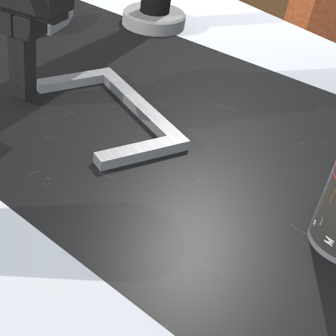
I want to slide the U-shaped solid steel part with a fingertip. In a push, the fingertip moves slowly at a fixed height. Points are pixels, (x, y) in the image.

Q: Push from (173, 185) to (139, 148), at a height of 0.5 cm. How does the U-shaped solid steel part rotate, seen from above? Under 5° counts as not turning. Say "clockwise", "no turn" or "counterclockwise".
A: no turn
